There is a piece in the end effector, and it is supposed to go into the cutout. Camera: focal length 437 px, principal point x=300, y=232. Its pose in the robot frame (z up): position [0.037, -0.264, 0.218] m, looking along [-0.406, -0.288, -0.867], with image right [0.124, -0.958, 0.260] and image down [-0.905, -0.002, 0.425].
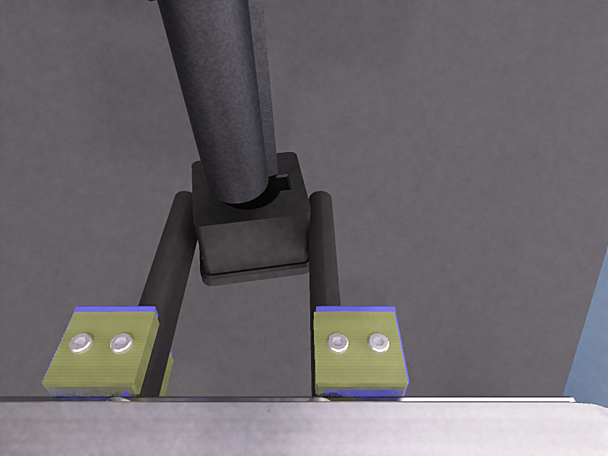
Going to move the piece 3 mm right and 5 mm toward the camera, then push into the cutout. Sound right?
Not yet. That move goes the wrong way. Tilt the piece's tail end 3° right, pivoting on its tip. Turn it 14° clockwise, as seen from its tail end. Shift the piece 3 mm right and 5 mm away from the camera. Then push it straight in.
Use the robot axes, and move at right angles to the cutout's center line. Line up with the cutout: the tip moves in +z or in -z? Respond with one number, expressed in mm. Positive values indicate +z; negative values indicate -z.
-4
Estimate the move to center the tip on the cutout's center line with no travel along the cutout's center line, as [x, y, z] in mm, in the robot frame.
[2.3, -2.7, -4.0]
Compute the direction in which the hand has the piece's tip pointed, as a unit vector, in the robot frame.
[-0.88, -0.25, -0.40]
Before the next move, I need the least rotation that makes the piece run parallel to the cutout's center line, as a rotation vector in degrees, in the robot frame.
[1, 1, -3]
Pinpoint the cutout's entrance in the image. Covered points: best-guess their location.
x=248, y=186
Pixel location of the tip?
x=238, y=180
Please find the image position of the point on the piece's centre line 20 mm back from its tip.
x=225, y=113
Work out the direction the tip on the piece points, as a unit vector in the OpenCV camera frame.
[0.03, 0.62, 0.78]
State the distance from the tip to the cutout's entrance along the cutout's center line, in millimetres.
7
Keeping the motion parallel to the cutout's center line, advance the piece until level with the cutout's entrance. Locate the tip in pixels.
x=240, y=199
